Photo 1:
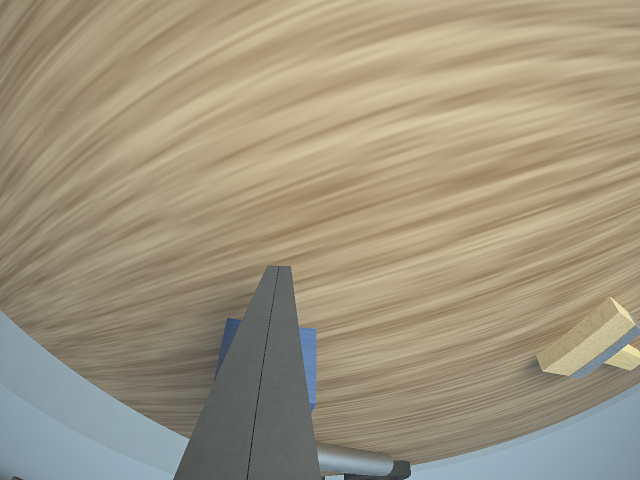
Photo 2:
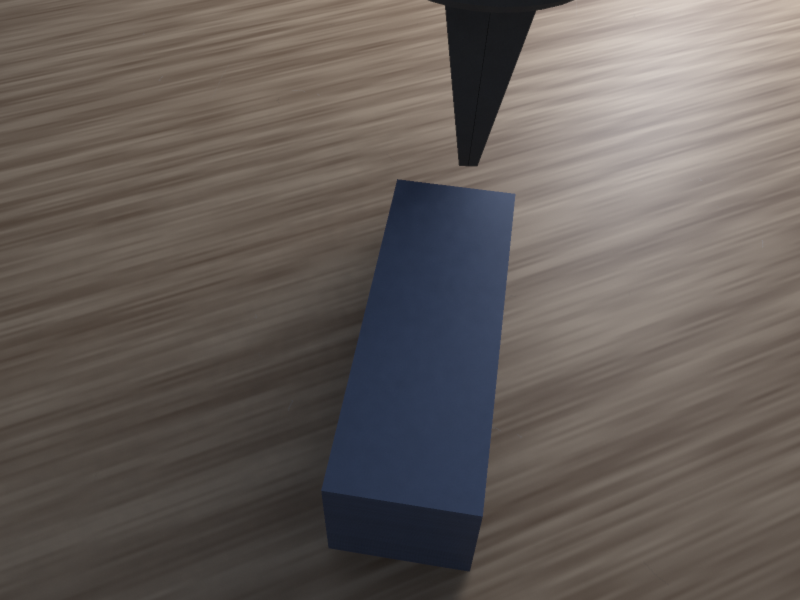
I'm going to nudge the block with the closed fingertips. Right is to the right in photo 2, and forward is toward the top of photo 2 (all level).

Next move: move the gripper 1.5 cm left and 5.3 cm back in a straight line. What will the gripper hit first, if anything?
The block
